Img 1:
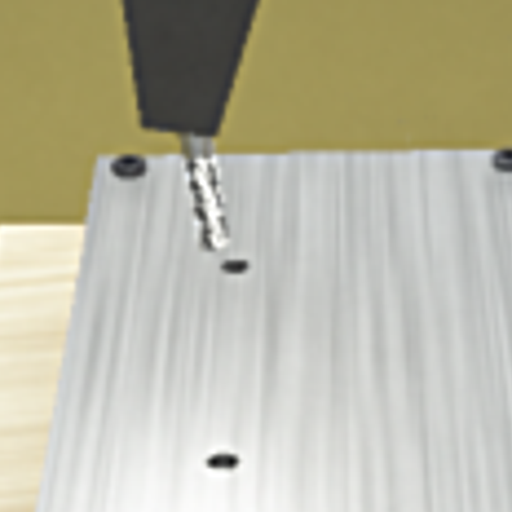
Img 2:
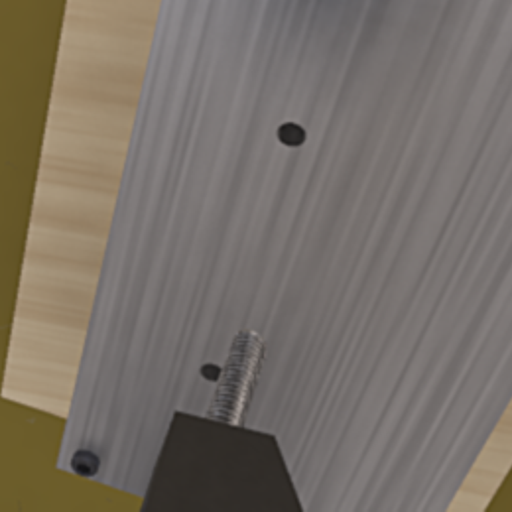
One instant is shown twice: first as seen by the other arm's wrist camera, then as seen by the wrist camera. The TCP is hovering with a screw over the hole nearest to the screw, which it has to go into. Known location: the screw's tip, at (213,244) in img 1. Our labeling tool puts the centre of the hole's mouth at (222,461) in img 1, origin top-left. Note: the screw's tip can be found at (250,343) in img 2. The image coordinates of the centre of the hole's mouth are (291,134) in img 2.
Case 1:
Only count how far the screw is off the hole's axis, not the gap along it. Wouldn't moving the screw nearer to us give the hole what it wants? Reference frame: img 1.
No
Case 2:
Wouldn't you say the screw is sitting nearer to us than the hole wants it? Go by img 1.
Yes
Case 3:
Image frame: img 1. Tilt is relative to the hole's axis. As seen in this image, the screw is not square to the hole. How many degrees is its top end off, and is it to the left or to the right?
6.7 degrees, to the left
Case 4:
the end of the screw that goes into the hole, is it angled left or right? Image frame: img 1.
right
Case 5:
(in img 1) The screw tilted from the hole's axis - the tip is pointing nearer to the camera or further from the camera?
Nearer
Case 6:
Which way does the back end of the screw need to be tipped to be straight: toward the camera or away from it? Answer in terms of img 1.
The back end needs to be tipped toward the camera.
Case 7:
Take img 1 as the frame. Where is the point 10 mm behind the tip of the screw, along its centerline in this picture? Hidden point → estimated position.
(200,169)
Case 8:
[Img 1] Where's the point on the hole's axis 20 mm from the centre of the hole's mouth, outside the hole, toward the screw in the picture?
(217,326)
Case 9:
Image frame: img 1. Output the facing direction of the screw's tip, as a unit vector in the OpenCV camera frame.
[0.18, 0.90, 0.39]
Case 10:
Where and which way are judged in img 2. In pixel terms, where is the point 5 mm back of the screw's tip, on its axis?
(238,380)
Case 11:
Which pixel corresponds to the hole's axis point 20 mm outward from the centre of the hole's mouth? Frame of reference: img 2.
(273,234)
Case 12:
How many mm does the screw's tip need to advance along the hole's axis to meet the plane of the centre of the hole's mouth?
33.3 mm
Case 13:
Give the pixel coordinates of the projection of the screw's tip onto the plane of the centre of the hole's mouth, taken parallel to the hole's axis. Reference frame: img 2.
(286,151)
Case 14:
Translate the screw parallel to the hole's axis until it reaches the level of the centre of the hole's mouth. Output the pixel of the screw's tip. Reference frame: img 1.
(222,475)
